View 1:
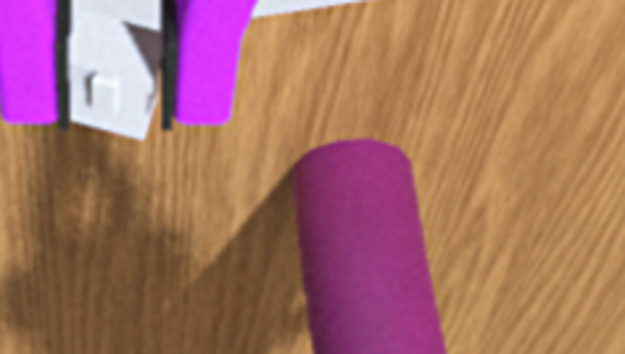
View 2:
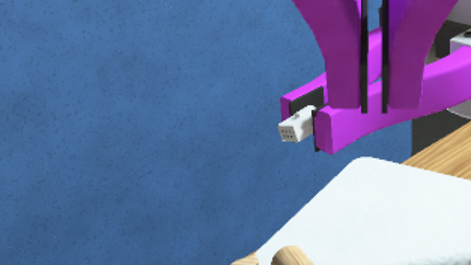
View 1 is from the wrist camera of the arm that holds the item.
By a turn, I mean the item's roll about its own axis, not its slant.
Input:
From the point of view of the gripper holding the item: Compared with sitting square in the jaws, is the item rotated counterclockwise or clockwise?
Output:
Clockwise
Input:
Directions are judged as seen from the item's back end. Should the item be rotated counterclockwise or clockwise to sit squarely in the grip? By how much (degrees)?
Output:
Counterclockwise, 17°
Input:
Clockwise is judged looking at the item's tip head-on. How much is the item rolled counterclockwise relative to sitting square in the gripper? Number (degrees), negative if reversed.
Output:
17
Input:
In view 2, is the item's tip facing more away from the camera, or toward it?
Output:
Toward
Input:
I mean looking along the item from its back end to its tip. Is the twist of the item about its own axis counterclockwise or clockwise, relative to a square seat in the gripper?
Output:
Clockwise
